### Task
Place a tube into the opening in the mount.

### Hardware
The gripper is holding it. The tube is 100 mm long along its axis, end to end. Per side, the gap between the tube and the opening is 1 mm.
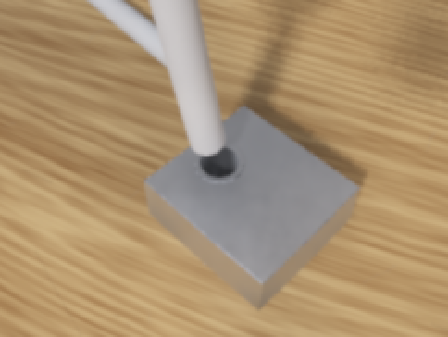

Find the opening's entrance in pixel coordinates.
(219, 161)

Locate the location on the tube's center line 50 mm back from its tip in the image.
(186, 52)

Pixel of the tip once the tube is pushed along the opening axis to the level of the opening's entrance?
(208, 161)

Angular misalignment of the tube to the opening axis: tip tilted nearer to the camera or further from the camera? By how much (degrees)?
further, 6°

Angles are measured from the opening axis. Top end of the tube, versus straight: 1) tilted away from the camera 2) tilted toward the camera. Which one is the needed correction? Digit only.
1

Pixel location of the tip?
(207, 140)

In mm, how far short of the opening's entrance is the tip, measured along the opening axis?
13.8 mm

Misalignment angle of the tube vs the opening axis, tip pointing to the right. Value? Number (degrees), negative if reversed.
7

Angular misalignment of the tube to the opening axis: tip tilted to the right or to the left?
right

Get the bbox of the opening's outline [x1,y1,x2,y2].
[200, 146, 238, 177]
